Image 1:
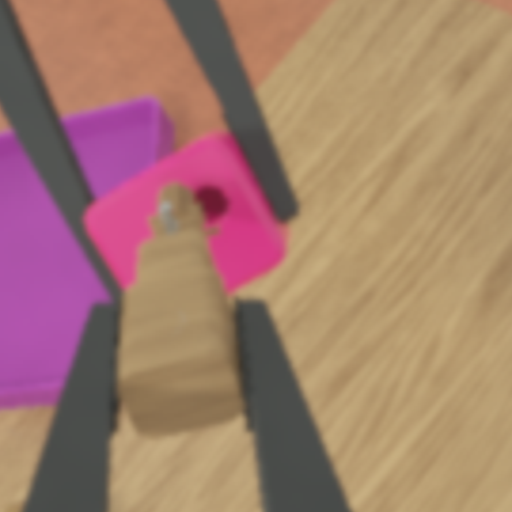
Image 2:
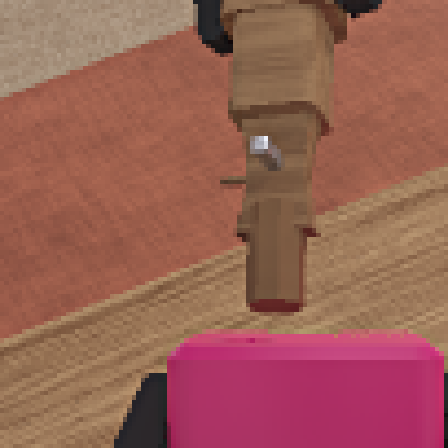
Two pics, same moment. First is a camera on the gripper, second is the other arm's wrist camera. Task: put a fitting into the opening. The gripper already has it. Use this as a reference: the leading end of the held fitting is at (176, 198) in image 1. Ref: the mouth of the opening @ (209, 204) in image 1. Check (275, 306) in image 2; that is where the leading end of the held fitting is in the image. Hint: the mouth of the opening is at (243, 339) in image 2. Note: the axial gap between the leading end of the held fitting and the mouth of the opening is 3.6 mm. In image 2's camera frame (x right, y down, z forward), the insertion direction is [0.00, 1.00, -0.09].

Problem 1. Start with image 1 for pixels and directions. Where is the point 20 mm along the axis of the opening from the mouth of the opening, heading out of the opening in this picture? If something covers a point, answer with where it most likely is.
(193, 227)

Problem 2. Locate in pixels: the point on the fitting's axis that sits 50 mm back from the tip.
(180, 379)

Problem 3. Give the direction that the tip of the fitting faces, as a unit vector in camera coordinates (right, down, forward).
[-0.07, -0.39, 0.92]

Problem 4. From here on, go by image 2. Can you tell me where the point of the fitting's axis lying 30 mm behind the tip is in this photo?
(283, 53)

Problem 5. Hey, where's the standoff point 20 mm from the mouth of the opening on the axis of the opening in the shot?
(243, 153)

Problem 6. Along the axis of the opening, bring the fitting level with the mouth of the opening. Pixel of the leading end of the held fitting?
(275, 341)

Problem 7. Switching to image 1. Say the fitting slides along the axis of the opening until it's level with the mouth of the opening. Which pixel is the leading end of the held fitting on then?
(179, 194)

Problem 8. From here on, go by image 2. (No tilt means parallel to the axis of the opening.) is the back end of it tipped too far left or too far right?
right

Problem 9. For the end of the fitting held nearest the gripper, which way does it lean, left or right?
right

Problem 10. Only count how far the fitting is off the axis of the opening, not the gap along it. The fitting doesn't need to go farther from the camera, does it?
Yes, it does.

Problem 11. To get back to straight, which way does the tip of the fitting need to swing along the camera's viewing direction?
Away from the camera

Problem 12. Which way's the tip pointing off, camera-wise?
Toward the camera.
